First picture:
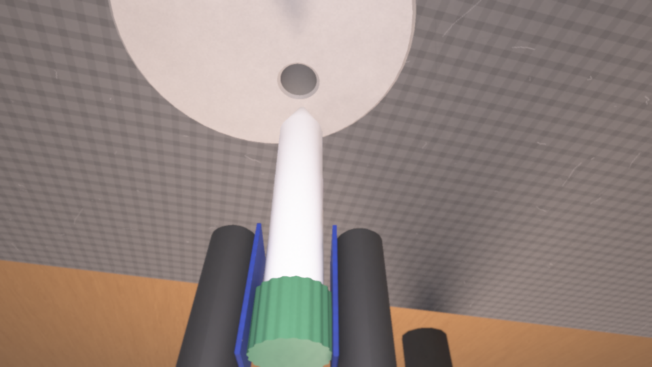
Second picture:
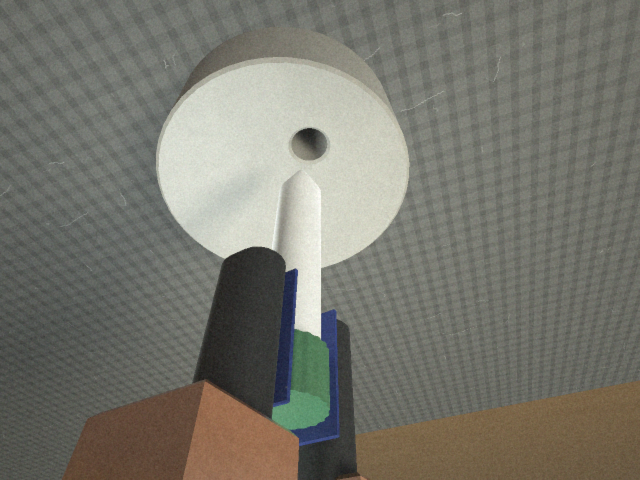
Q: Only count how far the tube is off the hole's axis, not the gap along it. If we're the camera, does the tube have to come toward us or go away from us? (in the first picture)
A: away from us
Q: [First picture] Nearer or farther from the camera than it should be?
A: nearer
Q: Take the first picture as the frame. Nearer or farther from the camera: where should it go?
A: farther
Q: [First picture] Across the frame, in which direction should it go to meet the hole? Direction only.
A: left
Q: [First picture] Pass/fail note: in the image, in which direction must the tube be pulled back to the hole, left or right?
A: Left
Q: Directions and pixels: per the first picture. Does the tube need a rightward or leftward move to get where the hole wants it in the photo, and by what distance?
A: Leftward, 2.4 mm
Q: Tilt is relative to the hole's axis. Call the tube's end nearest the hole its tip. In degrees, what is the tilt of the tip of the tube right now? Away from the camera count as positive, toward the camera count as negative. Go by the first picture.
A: +3°
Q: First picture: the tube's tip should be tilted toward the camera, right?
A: yes
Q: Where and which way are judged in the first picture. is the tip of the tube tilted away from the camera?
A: yes
